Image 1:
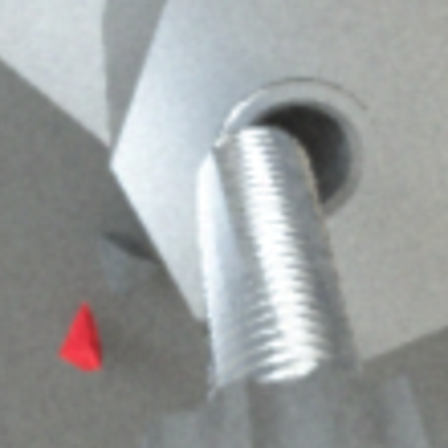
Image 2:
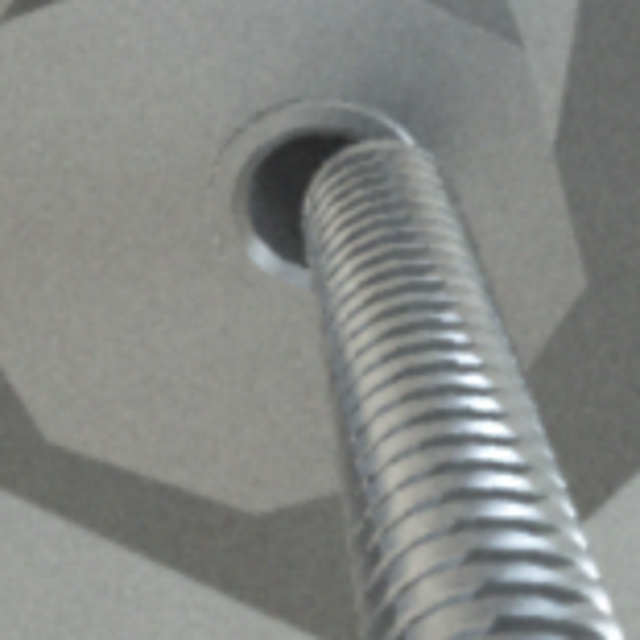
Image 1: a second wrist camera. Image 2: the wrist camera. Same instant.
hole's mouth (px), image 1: (297, 165)
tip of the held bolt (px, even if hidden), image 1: (256, 178)
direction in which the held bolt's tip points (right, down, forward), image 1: [-0.08, -0.58, 0.81]
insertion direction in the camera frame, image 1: [-0.15, -0.62, 0.77]
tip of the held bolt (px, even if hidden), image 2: (379, 208)
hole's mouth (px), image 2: (321, 211)
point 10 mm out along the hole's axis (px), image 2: (320, 247)
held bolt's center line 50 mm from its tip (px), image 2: (441, 455)
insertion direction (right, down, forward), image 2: [0.02, -0.61, 0.79]
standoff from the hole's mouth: 7.9 mm
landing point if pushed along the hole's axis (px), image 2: (377, 180)
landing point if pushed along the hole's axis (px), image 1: (250, 159)
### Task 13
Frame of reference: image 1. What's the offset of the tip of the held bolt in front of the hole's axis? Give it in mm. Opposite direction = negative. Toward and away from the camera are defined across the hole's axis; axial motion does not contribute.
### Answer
4.1
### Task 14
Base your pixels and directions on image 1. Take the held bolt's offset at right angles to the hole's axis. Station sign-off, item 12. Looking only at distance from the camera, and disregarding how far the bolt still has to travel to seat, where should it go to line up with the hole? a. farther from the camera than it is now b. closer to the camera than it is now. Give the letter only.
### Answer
a
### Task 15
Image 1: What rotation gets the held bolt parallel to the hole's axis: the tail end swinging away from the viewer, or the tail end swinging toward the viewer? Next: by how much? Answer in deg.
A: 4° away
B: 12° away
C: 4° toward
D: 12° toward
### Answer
A
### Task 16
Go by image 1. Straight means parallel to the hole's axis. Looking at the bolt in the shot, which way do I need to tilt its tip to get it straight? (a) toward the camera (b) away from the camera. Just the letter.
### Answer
a
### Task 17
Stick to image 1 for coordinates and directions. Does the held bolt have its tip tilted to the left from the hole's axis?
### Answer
no
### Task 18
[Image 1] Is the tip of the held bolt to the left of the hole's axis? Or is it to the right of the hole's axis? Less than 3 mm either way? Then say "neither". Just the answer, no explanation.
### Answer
left
